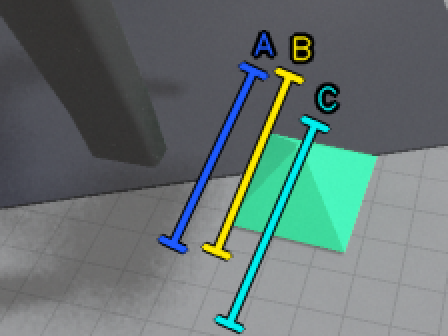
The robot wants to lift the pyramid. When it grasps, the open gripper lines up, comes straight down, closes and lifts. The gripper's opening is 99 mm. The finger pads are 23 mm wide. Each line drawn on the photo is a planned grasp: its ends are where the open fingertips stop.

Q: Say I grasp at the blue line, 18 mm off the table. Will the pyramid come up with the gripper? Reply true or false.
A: false
